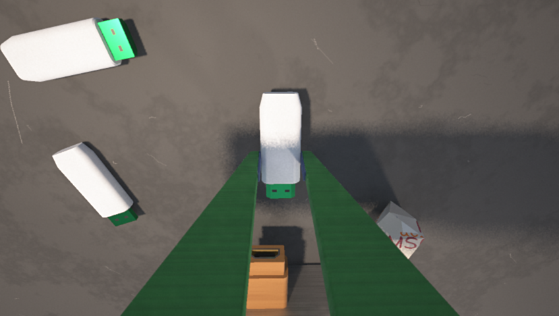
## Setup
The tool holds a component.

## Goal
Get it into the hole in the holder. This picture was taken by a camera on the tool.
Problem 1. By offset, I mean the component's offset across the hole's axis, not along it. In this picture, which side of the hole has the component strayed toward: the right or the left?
It has strayed toward the right.

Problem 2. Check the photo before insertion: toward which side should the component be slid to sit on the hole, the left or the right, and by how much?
The left, 8.5 mm

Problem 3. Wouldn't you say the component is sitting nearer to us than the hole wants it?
No

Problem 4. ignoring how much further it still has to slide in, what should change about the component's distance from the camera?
make it closer

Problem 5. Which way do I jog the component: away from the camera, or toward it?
toward

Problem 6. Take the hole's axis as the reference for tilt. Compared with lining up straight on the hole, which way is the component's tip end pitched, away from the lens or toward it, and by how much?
Toward the lens, 8°

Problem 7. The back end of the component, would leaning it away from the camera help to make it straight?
No

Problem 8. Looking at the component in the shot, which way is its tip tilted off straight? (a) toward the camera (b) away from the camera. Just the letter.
a
